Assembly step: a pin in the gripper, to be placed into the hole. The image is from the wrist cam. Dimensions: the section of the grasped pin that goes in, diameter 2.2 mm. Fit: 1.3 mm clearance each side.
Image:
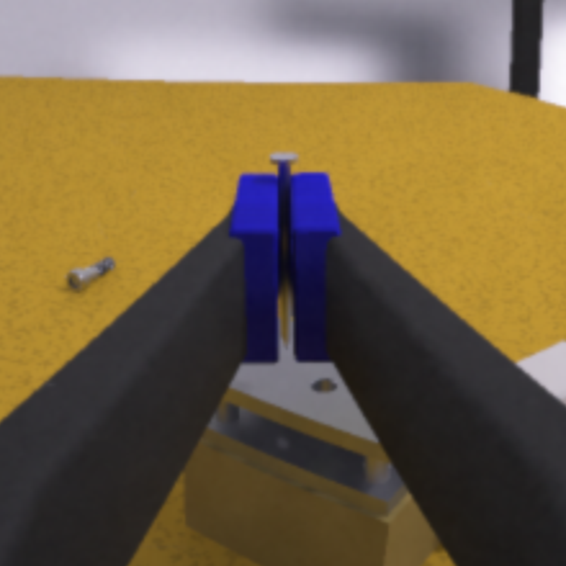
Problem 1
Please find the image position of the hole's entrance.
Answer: (323, 385)
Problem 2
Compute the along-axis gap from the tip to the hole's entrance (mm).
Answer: 8 mm
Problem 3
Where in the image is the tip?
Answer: (286, 349)
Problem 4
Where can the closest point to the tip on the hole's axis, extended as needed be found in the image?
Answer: (324, 350)
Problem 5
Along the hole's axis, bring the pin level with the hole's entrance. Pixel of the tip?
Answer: (287, 384)
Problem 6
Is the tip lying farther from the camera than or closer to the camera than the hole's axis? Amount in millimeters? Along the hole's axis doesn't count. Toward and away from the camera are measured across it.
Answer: 0 mm
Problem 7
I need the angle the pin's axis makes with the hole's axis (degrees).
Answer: 0°
